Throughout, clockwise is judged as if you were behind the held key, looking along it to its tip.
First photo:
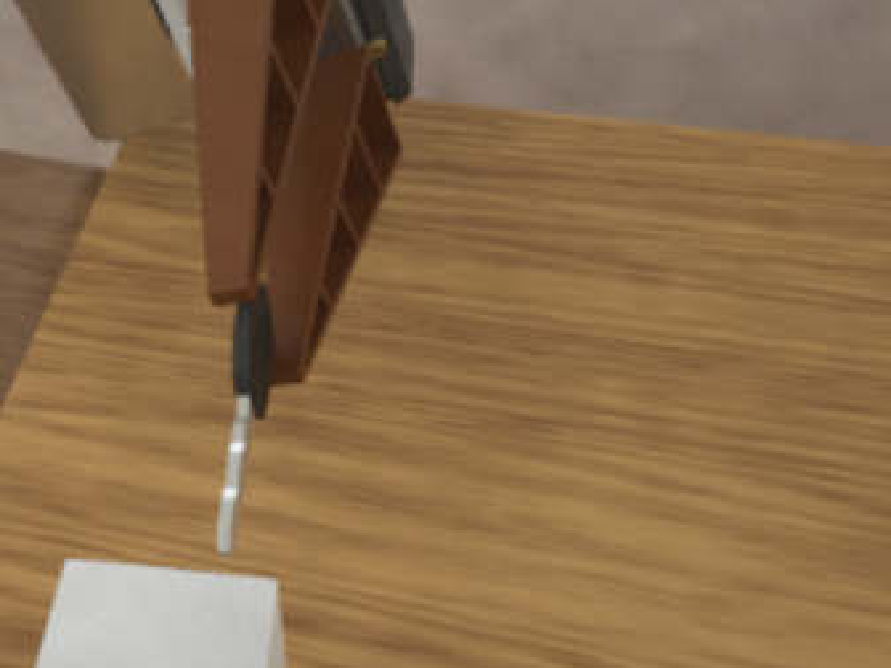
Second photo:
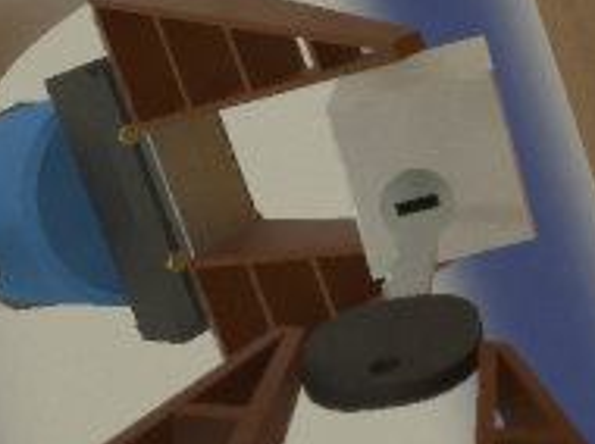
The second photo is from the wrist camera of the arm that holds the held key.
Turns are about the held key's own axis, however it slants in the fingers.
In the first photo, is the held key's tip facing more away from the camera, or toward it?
toward
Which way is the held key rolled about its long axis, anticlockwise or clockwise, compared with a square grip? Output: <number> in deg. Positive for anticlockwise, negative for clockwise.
13
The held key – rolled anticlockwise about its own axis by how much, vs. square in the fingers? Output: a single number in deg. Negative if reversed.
13
